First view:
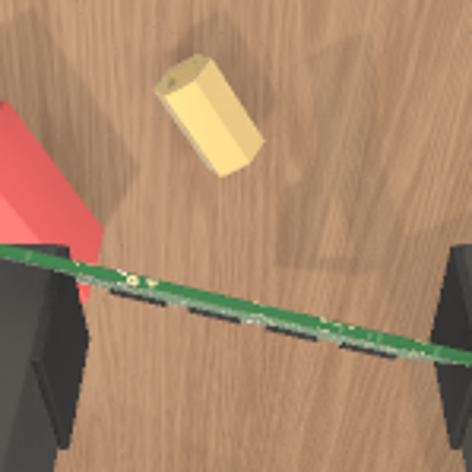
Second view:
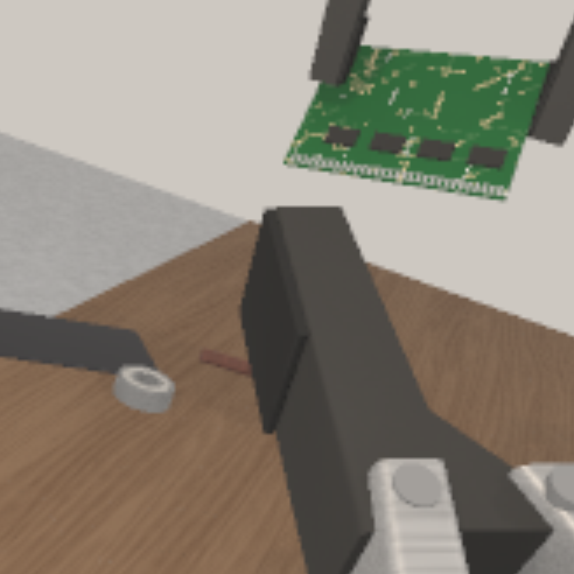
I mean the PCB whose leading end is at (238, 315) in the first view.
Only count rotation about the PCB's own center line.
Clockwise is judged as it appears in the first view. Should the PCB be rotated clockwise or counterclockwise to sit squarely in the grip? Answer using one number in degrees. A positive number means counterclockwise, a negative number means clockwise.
13
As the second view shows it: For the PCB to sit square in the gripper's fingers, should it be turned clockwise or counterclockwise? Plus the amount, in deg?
clockwise, 13°
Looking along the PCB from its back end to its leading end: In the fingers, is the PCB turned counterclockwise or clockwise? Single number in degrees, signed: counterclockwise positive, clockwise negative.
-13
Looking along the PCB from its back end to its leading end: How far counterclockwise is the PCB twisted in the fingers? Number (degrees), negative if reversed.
-13
